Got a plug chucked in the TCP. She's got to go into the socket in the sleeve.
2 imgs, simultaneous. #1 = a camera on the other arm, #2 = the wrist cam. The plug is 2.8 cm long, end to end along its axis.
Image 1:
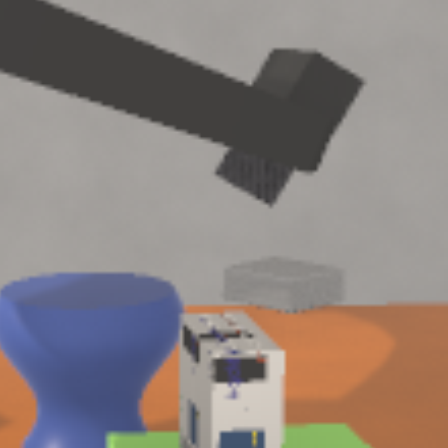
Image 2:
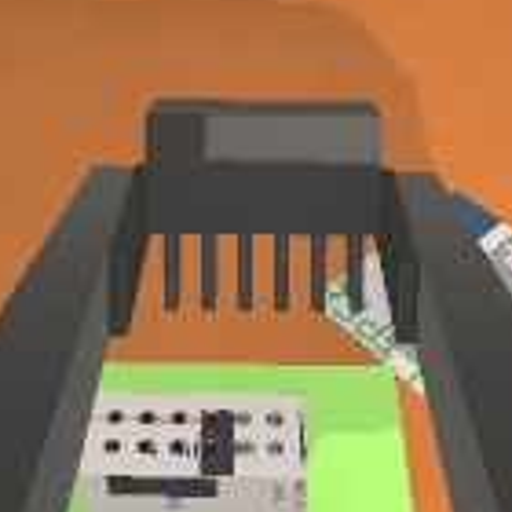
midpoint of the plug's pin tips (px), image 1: [241, 189]
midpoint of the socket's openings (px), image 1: [229, 331]
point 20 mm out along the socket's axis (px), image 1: [231, 237]
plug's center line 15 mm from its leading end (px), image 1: [281, 122]
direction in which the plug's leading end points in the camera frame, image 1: [-0.49, 0.85, 0.22]
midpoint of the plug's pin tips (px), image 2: [263, 303]
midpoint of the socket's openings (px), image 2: [194, 430]
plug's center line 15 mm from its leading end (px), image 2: [263, 197]
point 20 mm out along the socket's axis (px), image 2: [191, 350]
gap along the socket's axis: 31 mm
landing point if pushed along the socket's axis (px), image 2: [260, 434]
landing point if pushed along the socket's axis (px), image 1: [238, 343]
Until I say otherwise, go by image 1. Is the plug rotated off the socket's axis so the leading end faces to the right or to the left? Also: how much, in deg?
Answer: 30° left
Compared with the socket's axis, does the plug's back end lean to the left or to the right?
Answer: right
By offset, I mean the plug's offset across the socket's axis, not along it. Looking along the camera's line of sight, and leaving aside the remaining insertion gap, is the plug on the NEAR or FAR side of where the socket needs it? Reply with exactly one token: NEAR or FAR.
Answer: NEAR
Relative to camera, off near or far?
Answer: Near
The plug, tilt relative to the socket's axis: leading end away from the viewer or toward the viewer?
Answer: toward
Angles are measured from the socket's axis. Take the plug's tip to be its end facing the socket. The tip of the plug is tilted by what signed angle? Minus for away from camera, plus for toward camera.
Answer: +8°
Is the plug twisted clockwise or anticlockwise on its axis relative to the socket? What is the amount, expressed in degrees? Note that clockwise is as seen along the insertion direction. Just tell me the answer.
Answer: 1° clockwise
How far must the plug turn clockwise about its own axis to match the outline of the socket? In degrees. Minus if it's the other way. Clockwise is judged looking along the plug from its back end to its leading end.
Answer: -1
